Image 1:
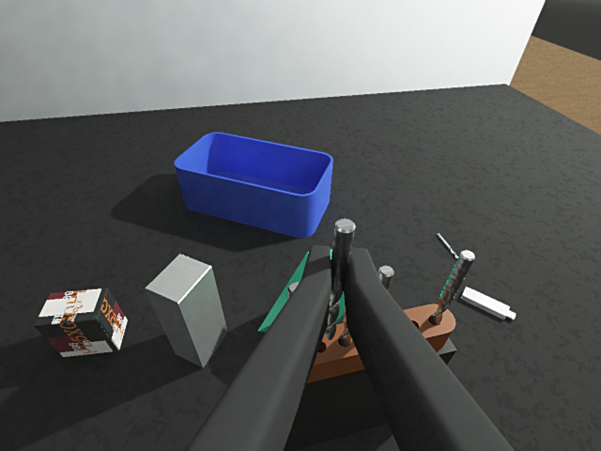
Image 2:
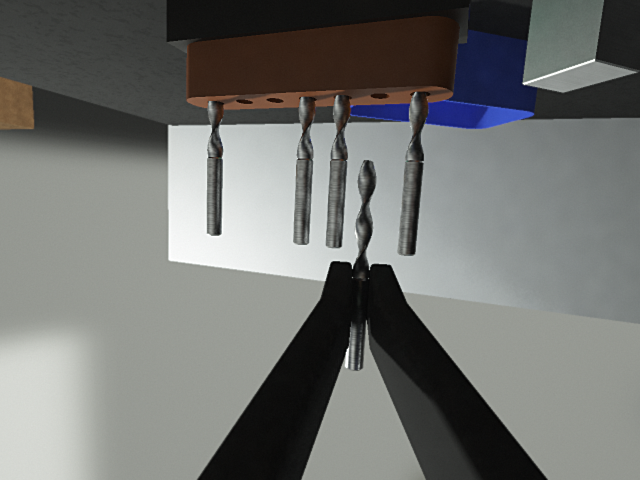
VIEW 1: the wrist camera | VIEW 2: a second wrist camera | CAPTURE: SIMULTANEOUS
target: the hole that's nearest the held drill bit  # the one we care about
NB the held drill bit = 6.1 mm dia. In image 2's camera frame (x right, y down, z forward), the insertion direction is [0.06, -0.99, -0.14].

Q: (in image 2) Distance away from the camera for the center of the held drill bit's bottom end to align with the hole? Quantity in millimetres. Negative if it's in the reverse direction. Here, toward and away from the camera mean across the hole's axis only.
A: 6

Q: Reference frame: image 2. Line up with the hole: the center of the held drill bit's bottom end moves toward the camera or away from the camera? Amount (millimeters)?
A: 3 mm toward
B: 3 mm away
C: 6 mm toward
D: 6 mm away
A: D

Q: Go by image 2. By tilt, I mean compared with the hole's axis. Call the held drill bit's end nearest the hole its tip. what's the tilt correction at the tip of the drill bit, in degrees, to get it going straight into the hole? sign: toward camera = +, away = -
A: +3°

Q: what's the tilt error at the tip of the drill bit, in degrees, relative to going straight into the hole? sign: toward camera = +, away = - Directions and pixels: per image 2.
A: -3°

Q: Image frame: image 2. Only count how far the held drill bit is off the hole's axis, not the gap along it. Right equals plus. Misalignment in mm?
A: -2 mm

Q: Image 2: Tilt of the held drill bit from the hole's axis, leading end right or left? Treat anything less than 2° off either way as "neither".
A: neither
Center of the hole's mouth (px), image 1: (320, 346)
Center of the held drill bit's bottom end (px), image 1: (328, 334)
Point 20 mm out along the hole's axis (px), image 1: (322, 324)
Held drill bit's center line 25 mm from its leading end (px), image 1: (333, 303)
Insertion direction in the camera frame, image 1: [-0.03, 0.73, 0.68]
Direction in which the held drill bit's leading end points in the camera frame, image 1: [-0.02, 0.69, 0.72]
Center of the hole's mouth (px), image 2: (380, 96)
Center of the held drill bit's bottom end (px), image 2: (368, 161)
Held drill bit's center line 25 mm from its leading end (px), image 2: (363, 239)
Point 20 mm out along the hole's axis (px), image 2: (375, 159)
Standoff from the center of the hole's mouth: 22 mm
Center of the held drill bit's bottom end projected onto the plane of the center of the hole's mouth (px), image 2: (373, 90)
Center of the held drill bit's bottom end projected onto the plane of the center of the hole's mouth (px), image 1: (325, 357)
